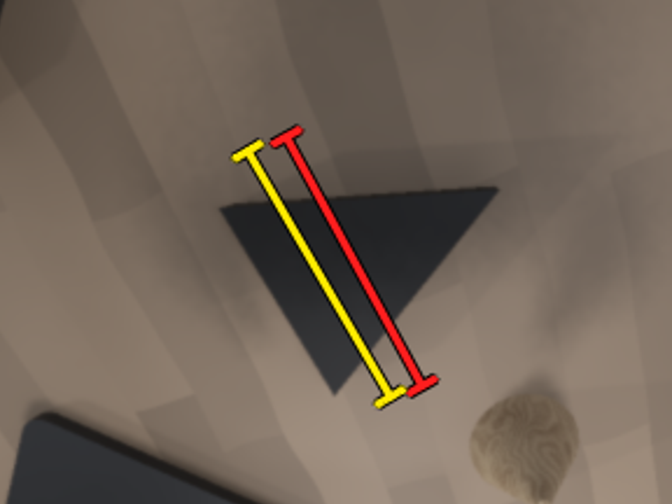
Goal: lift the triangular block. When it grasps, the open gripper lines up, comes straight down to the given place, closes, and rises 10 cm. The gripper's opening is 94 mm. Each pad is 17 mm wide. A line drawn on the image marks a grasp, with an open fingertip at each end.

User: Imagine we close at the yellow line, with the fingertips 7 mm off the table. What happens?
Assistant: It's held firmly, and lifts cleanly.
